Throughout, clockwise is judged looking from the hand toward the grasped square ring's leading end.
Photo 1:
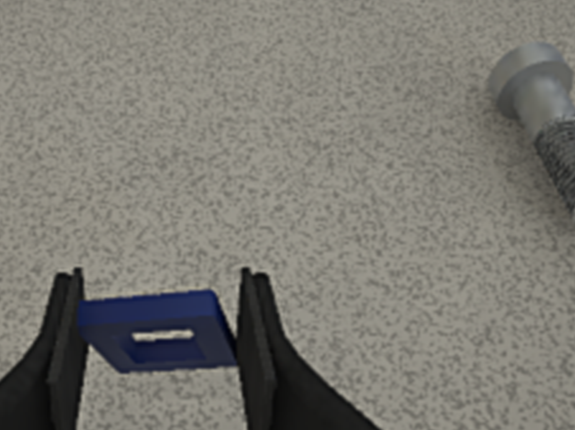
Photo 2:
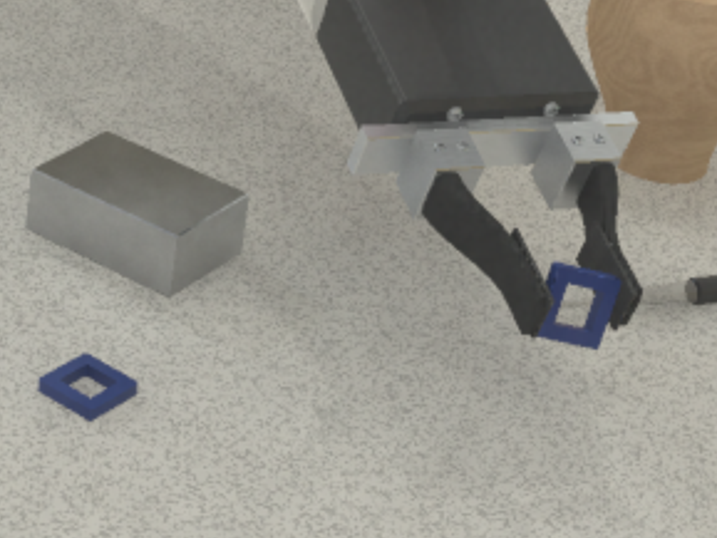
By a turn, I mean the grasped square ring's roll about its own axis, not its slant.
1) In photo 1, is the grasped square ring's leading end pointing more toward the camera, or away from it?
Away
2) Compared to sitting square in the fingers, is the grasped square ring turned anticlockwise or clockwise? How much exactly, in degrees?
15° anticlockwise
